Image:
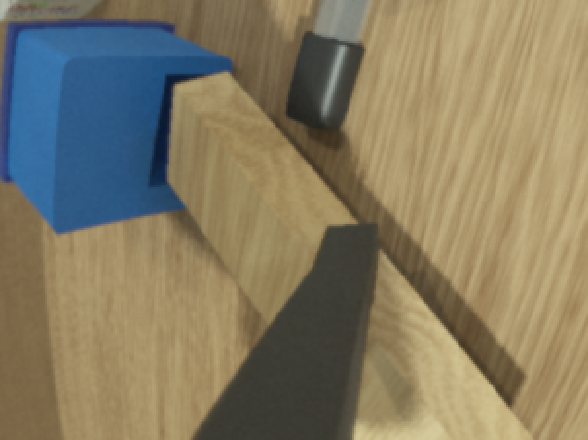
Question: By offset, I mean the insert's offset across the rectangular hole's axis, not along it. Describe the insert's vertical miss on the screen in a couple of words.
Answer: Too far up
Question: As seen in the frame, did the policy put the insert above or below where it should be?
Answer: Above
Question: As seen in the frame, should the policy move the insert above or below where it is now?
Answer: Below
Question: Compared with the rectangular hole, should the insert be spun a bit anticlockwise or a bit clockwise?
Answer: clockwise
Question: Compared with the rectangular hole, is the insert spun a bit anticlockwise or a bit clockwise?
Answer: anticlockwise
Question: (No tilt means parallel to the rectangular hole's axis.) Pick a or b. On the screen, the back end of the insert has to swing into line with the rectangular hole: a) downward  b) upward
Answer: b
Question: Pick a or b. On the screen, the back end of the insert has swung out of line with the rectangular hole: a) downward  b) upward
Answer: a
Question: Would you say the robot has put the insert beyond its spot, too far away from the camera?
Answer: No
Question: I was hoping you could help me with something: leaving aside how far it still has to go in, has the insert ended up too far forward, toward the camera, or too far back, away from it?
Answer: forward
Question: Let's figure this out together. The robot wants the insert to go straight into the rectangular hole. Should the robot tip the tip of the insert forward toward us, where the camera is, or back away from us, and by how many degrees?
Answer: Back away from us, 8 degrees.
